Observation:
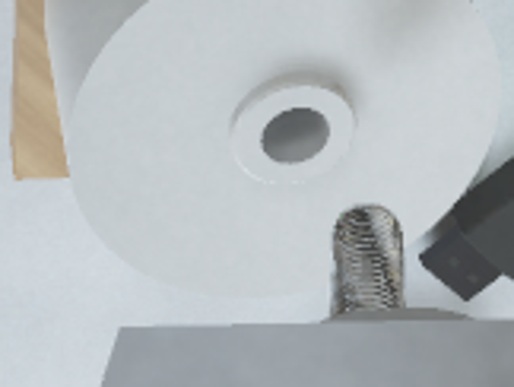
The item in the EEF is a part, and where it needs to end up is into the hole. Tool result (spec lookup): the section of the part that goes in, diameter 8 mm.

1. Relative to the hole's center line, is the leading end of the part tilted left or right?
right
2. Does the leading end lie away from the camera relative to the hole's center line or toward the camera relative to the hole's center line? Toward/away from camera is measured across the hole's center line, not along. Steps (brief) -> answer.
Leading end at (367, 233), hole at (295, 136)
Gap along the axis ≈ 14.7 mm
Pushed straight in, it lands at (333, 152)
Its miss has a component of 29.6 px away from the camera
Scale that way ≈ 6.4 px/mm
Offset = 29.6 / 6.4 = 4.6 mm
Final answer: away
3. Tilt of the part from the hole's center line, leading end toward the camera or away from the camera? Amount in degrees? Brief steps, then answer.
Leading end at (367, 233)
10 mm back along its center line: (367, 278)
If it were straight, that would be at (393, 295)
The difference has a component of 20.5 px toward the camera
At about 6.53 px/mm, that's 20.5 / 6.53 = 3.1 mm
Its rear end leans asin(3.1 / 10) = 18° that way, so its leading end points away from the camera
Final answer: 18° away
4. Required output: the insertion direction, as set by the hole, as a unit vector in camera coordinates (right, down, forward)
[-0.29, -0.57, 0.77]
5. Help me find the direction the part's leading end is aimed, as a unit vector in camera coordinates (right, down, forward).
[-0.02, -0.37, 0.93]
